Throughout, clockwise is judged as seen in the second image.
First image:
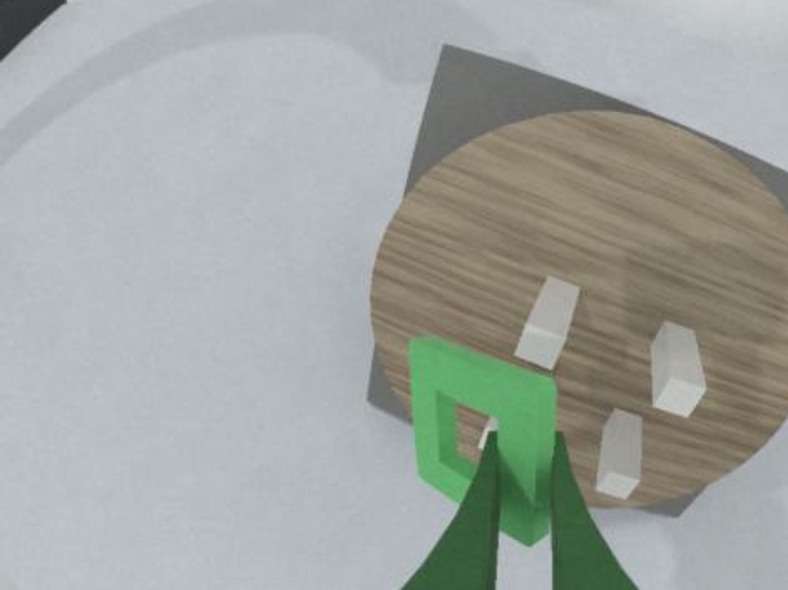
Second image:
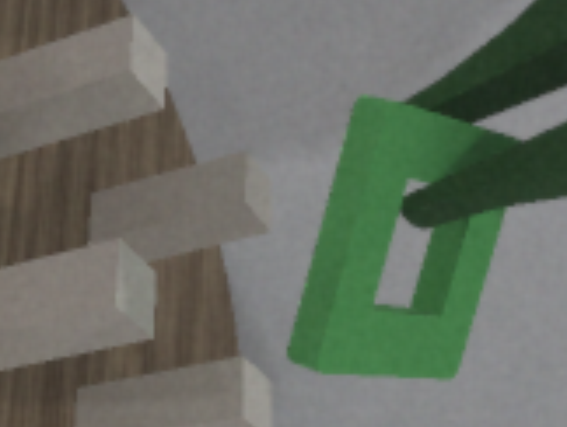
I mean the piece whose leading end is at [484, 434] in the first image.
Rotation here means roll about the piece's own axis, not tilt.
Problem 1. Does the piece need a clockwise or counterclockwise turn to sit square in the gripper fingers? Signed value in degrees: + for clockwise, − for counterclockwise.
-2
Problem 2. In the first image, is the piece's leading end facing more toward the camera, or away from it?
away
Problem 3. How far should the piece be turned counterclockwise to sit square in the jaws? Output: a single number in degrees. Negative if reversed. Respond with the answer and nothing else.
2
